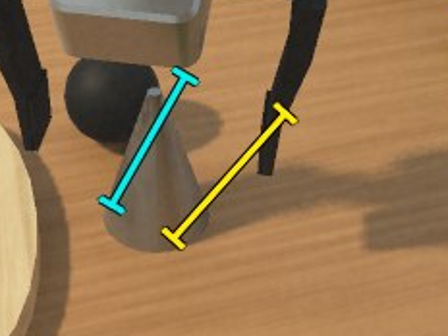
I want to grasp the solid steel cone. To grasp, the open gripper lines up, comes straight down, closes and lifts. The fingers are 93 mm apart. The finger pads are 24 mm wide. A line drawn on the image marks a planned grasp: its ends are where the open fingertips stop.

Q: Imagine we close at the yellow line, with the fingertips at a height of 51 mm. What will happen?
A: The fingers miss it, and close on air.
